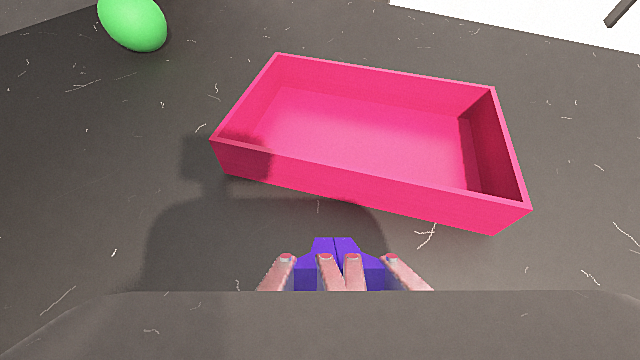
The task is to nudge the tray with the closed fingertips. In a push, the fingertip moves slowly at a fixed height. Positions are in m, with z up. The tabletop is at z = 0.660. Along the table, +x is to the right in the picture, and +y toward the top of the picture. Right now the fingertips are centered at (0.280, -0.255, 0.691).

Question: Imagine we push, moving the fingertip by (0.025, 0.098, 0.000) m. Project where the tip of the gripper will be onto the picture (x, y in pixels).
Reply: (362, 125)

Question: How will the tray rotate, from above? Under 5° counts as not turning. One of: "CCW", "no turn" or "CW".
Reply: no turn
